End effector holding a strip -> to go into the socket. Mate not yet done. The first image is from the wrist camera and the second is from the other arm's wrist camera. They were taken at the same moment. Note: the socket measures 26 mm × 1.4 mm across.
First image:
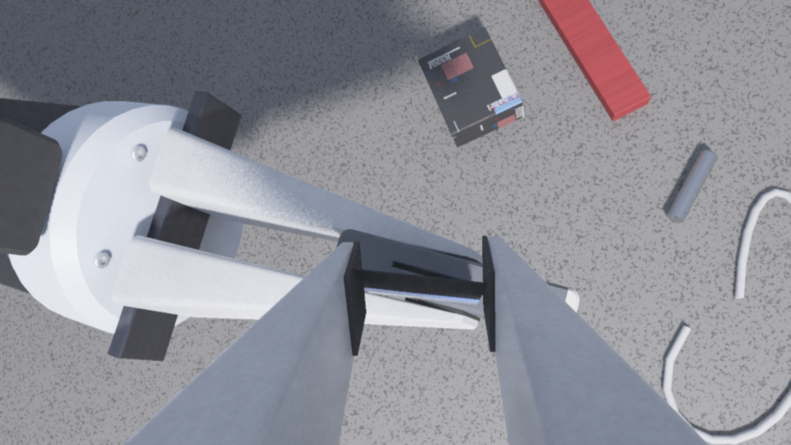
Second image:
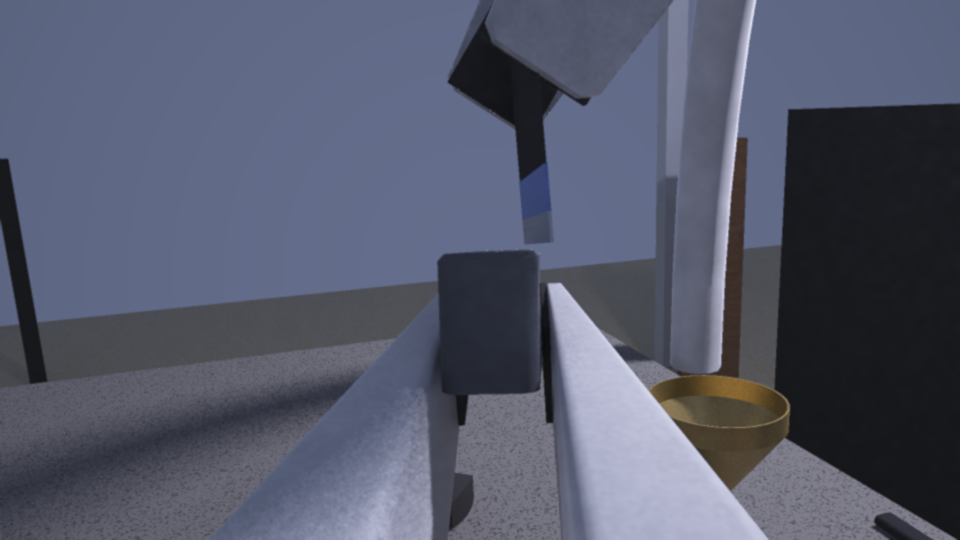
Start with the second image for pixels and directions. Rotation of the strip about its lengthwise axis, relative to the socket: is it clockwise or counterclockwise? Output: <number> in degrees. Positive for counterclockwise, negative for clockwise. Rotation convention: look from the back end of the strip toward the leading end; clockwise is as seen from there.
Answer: 9

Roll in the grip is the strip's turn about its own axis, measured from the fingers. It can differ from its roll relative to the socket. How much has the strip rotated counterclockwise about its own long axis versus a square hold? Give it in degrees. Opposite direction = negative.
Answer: -8

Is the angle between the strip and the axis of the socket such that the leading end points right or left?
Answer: right

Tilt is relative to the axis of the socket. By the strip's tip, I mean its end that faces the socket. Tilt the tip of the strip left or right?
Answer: Left

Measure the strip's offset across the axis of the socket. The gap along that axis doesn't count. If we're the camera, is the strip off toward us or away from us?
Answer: toward us

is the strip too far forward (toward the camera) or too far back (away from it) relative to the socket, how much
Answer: too far forward, 4.3 mm

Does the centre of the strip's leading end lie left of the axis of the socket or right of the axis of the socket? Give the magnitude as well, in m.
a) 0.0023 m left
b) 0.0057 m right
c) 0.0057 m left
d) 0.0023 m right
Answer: b

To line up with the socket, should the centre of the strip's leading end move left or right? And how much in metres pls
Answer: left, 0.0057 m
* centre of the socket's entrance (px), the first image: [445, 278]
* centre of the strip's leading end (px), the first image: [422, 297]
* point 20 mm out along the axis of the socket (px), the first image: [446, 269]
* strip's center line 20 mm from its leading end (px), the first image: [419, 287]
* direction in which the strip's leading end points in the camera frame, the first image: [0.07, 0.23, 0.97]
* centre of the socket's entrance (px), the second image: [498, 251]
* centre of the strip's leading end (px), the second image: [537, 243]
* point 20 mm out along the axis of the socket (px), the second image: [494, 117]
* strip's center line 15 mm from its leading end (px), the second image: [528, 139]
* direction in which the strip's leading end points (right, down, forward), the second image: [0.09, 1.00, 0.03]
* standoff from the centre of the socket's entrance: 0.0009 m
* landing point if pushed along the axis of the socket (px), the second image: [537, 249]
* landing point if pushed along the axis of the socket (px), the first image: [422, 298]
